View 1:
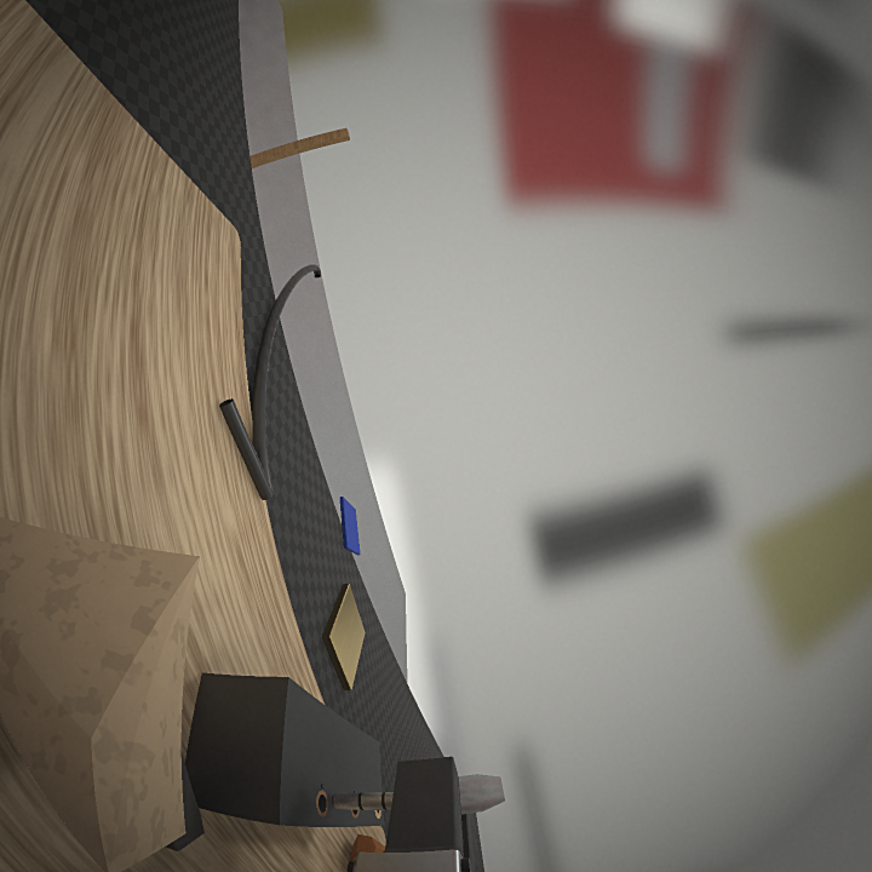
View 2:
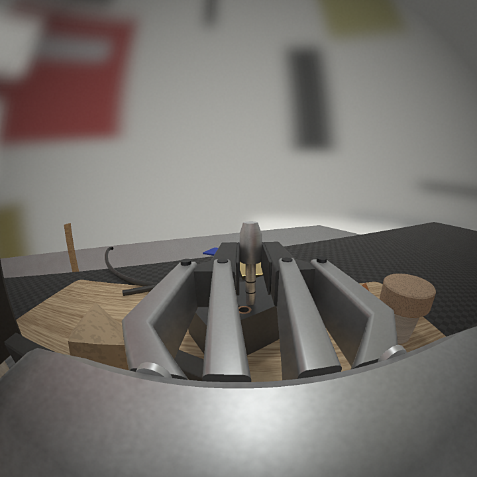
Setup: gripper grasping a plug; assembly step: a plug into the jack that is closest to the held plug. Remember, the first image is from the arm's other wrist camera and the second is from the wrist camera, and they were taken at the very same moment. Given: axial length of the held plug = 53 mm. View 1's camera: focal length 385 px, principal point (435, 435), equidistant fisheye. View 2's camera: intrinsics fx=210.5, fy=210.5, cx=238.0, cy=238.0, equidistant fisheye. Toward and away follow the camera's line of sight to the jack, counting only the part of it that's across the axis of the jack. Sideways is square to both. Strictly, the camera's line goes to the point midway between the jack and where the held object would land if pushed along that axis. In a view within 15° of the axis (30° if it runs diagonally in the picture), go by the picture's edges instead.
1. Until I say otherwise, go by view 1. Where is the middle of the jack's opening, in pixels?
(322, 803)
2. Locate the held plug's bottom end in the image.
(334, 800)
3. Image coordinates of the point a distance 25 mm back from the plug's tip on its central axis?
(410, 800)
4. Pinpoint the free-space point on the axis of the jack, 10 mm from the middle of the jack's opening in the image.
(353, 804)
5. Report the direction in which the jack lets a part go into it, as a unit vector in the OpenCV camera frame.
[-0.98, 0.18, 0.00]
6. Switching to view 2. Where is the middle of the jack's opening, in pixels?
(243, 309)
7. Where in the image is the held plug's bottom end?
(250, 303)
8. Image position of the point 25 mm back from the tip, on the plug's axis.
(250, 268)
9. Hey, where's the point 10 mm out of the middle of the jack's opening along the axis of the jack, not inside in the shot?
(243, 296)
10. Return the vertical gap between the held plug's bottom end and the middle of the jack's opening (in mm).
1.4
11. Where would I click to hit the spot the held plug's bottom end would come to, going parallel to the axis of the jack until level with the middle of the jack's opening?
(250, 305)
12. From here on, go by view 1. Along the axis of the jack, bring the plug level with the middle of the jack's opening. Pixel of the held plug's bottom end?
(330, 800)
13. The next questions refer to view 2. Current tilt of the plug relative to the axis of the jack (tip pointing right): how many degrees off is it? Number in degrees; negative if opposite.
0
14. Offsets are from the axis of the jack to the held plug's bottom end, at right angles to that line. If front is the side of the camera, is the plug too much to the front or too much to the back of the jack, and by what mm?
Too much to the back, 4.9 mm.
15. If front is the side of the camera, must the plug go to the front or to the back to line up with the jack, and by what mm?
To the front, 4.9 mm.
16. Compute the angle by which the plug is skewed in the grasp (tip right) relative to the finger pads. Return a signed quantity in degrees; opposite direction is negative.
0
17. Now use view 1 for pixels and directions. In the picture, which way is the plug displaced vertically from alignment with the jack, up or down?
Up
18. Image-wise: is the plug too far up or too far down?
Too far up
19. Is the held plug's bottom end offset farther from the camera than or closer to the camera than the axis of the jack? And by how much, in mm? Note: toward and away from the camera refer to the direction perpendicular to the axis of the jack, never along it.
6.4 mm farther
